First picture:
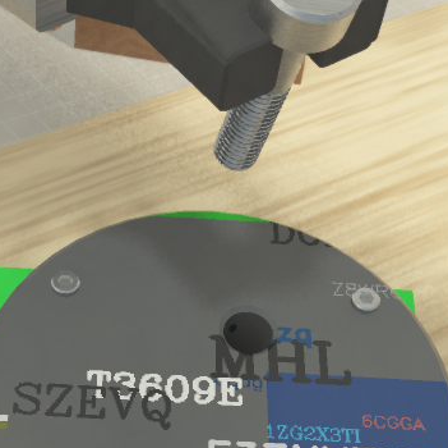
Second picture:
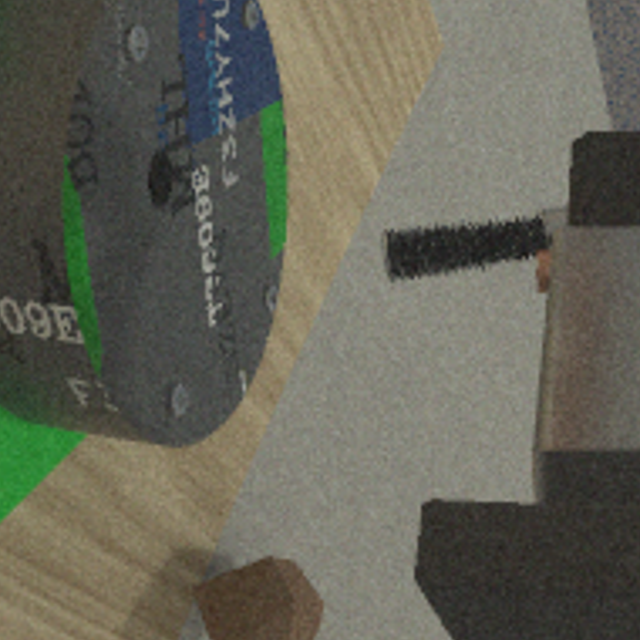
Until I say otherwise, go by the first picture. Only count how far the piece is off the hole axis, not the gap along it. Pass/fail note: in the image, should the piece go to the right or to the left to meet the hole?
To the right

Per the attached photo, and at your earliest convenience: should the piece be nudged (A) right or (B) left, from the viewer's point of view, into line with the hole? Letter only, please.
A

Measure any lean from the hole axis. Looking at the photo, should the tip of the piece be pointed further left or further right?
It should be pointed further right.

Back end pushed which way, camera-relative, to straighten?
Away from the camera.

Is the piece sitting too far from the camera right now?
Yes
